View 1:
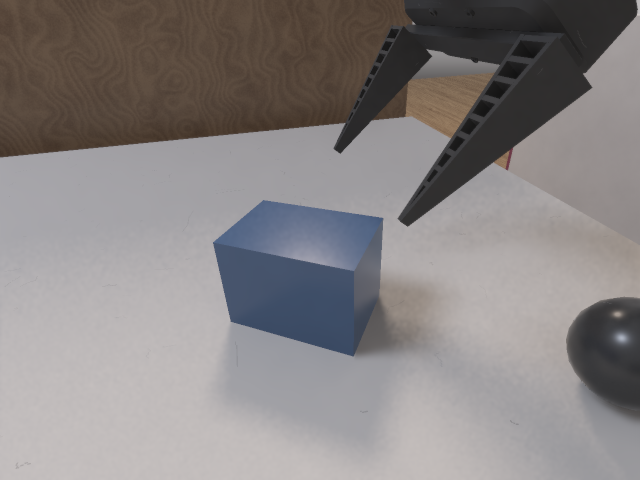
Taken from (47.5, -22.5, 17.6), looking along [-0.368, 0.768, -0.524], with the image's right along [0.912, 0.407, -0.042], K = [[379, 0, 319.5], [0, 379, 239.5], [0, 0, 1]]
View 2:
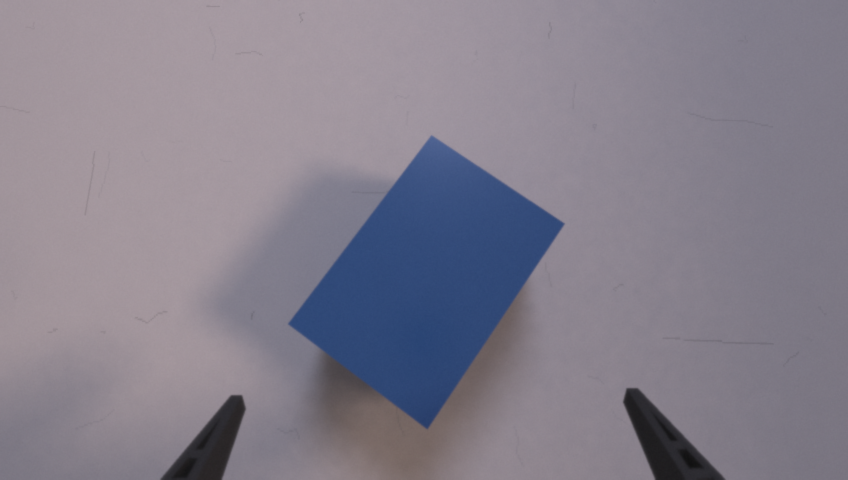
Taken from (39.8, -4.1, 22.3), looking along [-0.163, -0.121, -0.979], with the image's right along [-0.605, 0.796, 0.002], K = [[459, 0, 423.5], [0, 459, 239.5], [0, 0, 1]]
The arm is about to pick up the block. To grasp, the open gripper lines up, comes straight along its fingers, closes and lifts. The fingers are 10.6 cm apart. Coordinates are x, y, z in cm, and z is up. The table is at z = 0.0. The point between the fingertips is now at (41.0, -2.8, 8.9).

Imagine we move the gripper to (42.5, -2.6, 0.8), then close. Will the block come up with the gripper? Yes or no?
No
